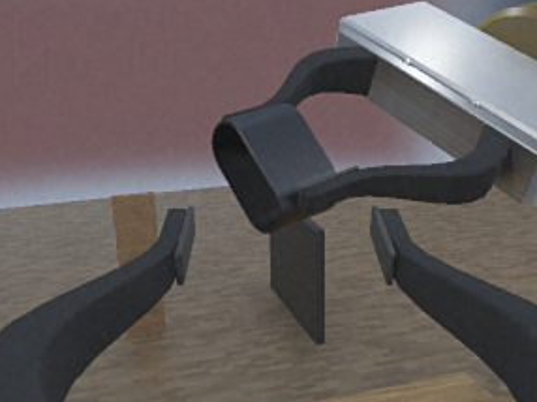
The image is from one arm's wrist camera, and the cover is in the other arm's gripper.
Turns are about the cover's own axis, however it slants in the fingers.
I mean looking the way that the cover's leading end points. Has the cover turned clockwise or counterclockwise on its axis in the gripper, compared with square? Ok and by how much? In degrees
Counterclockwise, 26 degrees
